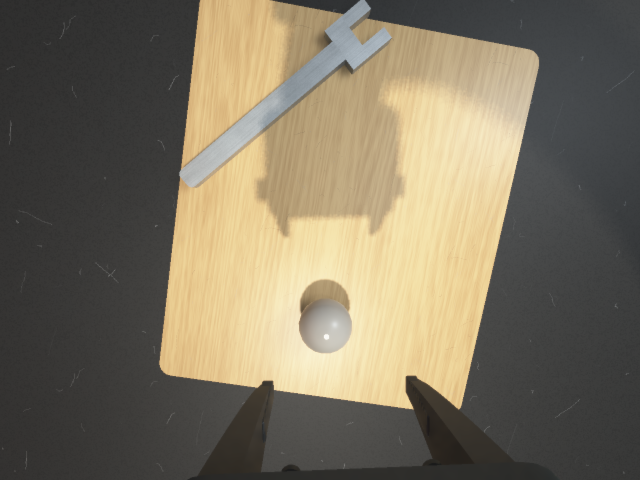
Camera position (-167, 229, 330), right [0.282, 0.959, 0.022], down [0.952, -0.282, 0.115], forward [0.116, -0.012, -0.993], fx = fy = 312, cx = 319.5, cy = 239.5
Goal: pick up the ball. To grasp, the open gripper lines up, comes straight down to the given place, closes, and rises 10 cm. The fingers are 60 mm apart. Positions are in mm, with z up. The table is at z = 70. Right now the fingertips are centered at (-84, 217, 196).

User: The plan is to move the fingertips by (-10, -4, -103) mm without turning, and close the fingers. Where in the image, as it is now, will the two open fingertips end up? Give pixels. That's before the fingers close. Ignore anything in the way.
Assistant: (281, 300) and (358, 297)

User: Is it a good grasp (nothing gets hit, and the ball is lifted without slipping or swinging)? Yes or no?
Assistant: No

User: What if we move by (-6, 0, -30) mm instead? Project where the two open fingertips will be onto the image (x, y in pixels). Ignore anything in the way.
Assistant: (277, 346) and (386, 343)

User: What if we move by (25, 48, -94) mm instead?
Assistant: (359, 328) and (437, 326)
